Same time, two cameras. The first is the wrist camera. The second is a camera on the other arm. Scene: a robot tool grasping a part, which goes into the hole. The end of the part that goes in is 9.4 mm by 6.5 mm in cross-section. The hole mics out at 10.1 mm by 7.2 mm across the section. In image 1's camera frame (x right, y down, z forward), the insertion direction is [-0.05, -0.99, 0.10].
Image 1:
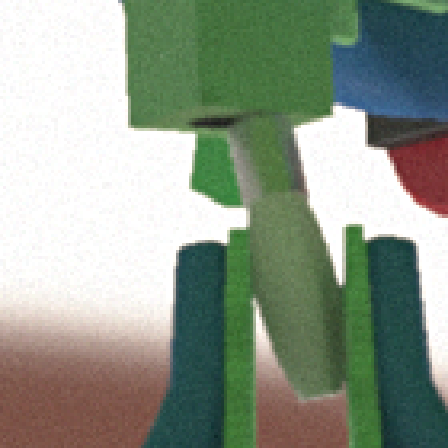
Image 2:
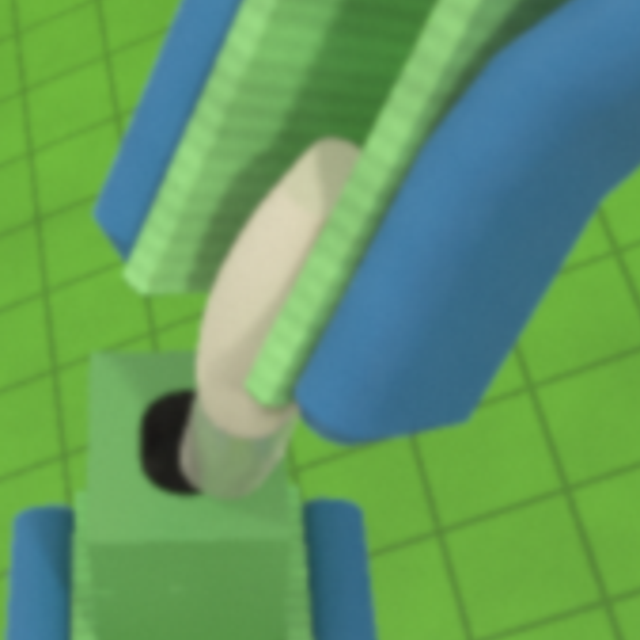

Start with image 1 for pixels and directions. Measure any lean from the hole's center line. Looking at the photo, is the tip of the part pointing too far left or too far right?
It's pointing too far left.
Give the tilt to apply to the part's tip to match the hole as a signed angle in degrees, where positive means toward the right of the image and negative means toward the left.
+9°
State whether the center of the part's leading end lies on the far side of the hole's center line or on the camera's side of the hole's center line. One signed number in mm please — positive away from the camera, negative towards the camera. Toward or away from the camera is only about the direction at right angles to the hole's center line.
-2
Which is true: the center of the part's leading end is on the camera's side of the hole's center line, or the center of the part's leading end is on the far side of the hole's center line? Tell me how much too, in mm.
2 mm to the camera's side
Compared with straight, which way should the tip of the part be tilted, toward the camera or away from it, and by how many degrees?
Toward the camera, 5°
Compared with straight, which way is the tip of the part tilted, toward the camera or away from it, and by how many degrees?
Away from the camera, 5°
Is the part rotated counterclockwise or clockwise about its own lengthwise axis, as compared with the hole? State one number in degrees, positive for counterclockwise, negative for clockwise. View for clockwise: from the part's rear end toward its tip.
-35
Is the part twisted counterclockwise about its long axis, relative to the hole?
No
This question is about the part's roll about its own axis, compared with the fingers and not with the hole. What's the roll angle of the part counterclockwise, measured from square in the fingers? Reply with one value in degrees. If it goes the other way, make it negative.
+18
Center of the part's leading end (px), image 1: (260, 125)
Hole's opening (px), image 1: (230, 123)
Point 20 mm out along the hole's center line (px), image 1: (239, 304)
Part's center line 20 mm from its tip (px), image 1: (301, 303)
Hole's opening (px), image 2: (186, 441)
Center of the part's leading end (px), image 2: (233, 450)
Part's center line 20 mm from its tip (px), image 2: (291, 284)
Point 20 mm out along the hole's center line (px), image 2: (181, 255)
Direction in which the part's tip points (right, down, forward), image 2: [-0.16, 0.50, 0.85]
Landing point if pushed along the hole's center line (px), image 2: (233, 456)
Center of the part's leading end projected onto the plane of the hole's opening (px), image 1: (260, 118)
